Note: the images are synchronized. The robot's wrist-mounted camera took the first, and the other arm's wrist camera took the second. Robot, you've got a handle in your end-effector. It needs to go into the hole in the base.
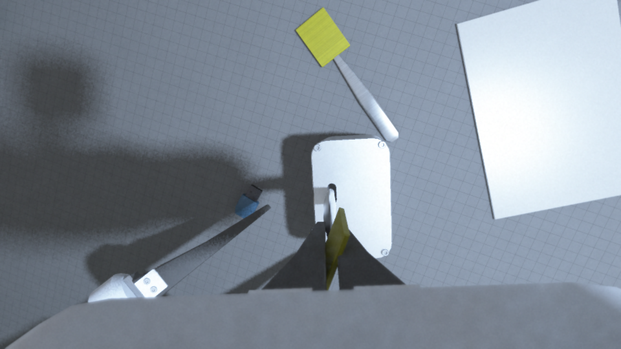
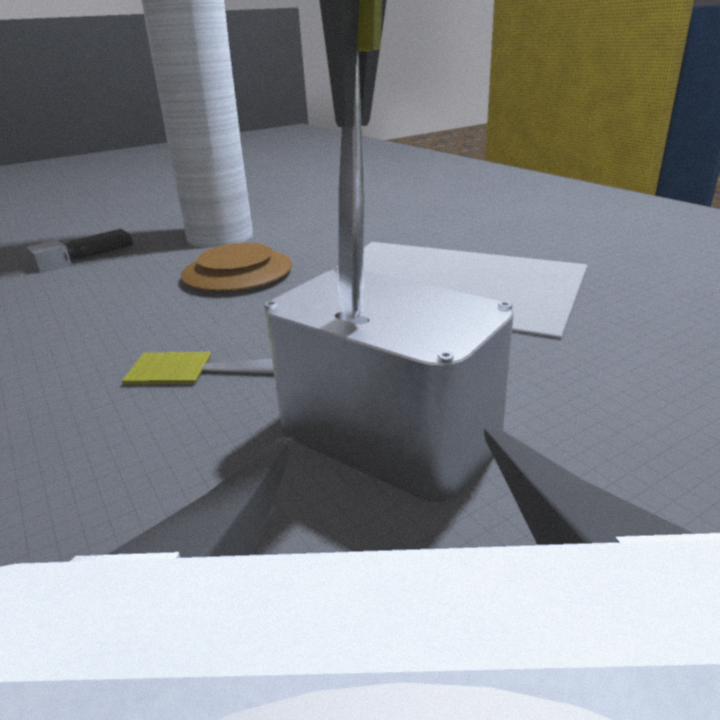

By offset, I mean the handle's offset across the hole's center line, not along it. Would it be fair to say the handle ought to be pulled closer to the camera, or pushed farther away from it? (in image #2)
pushed

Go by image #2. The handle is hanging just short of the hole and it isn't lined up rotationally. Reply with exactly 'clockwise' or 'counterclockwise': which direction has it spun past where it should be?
clockwise

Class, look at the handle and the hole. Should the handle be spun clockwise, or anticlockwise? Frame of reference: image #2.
anticlockwise

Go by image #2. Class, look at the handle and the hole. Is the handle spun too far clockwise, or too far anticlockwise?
clockwise

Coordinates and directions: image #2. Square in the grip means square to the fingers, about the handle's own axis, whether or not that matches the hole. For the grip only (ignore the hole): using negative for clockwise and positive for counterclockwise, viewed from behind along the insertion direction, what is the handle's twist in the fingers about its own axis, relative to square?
-23°

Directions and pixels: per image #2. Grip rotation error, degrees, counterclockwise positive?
-23°

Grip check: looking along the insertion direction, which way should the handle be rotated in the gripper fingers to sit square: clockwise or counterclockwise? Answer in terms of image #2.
Counterclockwise

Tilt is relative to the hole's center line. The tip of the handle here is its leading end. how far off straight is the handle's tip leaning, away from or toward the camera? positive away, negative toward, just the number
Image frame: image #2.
-4°

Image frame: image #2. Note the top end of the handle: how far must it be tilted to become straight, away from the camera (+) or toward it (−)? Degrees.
-4°

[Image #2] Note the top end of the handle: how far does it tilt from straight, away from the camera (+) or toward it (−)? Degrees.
4°

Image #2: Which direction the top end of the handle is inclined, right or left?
It is inclined to the right.

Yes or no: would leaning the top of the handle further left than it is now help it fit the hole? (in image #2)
yes

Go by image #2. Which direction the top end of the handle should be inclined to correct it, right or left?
It should be inclined to the left.
